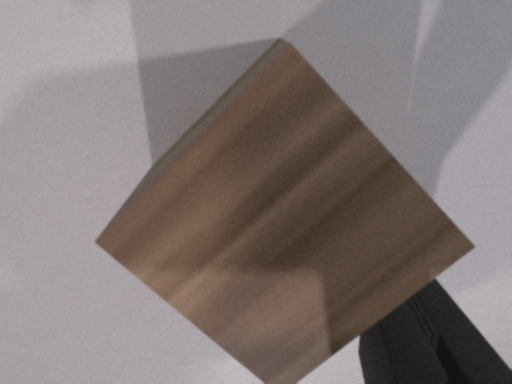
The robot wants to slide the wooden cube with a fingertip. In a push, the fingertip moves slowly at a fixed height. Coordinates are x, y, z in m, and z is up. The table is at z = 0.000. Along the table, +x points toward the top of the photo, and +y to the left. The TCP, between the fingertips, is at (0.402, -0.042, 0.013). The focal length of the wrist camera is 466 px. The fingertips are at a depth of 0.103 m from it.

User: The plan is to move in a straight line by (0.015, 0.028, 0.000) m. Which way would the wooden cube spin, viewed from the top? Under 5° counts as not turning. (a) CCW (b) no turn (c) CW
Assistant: c
